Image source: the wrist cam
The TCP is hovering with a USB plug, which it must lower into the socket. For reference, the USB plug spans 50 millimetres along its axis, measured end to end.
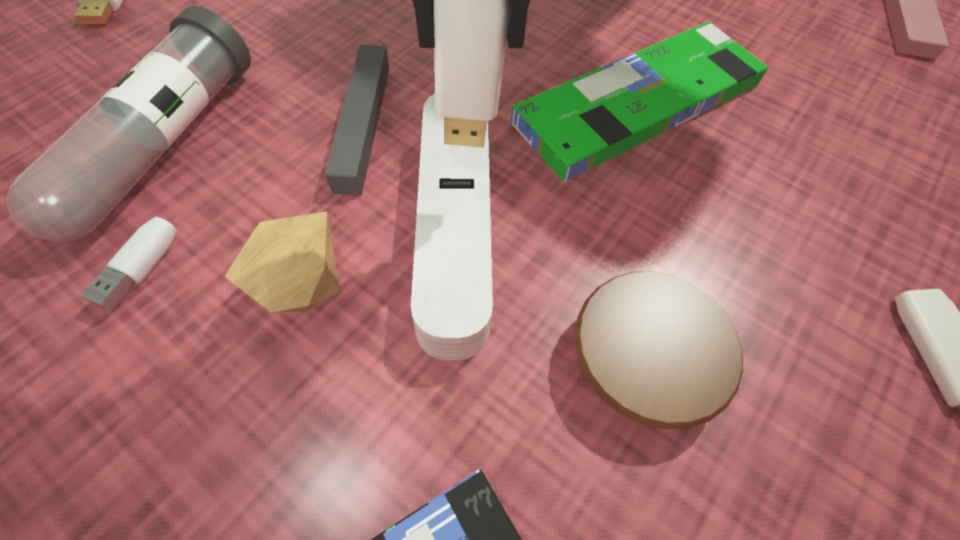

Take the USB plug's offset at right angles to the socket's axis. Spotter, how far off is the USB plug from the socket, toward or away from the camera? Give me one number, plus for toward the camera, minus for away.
+4.3 mm
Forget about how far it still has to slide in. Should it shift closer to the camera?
No
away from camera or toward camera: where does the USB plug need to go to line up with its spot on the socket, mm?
away from camera, 4.3 mm
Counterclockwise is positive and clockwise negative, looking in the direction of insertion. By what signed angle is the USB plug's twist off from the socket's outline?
-4°
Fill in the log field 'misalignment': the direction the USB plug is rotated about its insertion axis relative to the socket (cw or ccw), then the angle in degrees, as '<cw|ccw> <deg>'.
cw 4
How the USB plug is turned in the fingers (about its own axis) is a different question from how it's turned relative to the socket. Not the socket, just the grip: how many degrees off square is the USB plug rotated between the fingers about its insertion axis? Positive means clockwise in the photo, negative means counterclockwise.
4°
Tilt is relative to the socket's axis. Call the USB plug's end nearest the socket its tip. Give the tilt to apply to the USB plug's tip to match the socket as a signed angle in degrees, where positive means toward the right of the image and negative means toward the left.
+2°
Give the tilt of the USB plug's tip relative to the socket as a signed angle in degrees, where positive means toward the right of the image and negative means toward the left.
-2°
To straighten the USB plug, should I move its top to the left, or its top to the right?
Top to the left
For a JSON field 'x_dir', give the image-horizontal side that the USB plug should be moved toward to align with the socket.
left
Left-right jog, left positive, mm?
2.5 mm
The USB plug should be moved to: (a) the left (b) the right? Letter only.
a
